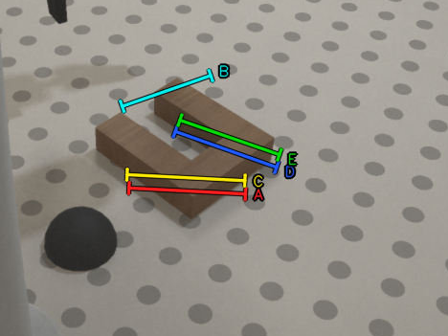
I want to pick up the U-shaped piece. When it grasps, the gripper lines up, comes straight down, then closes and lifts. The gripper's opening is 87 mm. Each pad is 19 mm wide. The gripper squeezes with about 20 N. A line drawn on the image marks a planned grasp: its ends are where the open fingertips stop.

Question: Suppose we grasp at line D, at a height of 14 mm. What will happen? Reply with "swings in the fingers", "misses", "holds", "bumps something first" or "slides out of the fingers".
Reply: holds
